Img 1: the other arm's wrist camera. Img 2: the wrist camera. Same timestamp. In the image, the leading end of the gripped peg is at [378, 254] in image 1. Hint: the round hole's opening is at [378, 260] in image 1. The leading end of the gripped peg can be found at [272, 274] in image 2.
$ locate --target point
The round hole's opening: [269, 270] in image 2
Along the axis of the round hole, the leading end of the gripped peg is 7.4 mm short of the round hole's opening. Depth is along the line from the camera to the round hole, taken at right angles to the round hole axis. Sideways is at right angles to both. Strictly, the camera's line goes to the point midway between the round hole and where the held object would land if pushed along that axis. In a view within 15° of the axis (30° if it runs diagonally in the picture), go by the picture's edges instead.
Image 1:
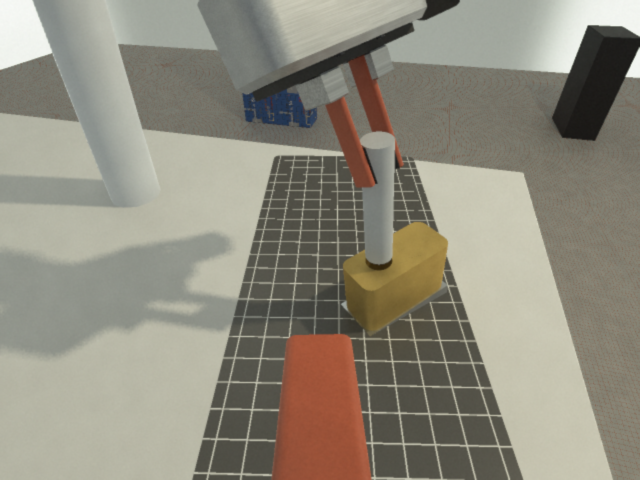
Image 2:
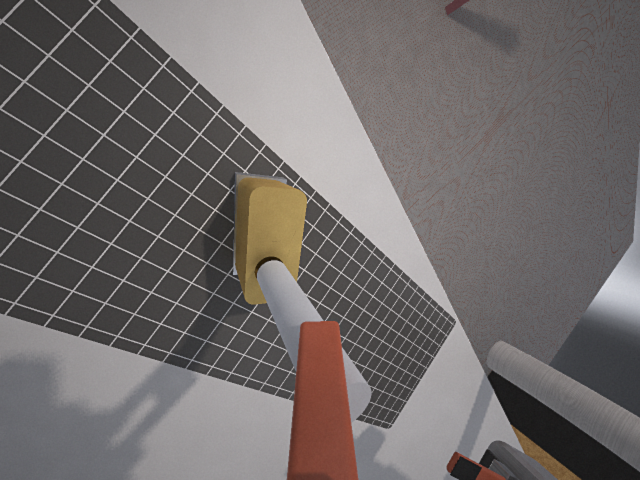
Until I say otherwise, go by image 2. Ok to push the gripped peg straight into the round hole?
Yes. It's lined up and straight, so slide it straight in.
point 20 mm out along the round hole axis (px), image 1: [378, 243]
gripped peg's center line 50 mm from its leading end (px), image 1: [378, 208]
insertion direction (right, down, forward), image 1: [0.11, 0.73, 0.68]
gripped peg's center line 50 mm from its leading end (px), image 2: [294, 313]
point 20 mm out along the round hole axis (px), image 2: [276, 282]
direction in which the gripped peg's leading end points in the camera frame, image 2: [-0.42, -0.34, 0.84]
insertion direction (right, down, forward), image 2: [-0.43, -0.33, 0.84]
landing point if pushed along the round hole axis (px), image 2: [269, 270]
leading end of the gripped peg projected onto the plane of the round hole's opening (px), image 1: [378, 260]
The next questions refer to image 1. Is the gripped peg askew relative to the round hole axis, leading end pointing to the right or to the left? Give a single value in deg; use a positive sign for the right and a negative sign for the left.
0
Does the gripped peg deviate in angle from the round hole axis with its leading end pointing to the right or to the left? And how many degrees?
0°
